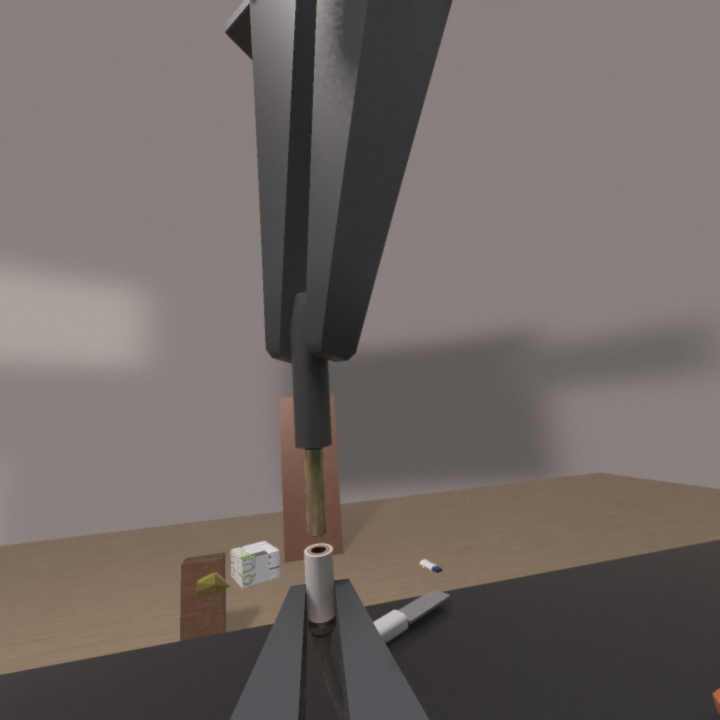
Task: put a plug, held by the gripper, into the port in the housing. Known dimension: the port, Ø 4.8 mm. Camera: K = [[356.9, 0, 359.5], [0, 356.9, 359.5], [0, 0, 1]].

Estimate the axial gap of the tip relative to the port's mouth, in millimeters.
21 mm
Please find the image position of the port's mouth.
(318, 549)
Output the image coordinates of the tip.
(317, 534)
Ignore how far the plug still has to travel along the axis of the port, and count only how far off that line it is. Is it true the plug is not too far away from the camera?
Yes
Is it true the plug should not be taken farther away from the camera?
No
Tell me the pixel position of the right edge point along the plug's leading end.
(324, 534)
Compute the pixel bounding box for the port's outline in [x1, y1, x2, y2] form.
[310, 546, 326, 553]
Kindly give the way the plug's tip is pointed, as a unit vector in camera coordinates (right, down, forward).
[0.05, 1.00, -0.07]
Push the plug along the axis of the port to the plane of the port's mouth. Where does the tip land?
(322, 642)
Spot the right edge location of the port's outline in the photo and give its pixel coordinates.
(326, 549)
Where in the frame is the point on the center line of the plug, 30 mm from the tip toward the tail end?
(311, 387)
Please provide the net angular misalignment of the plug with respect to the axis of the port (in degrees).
0°
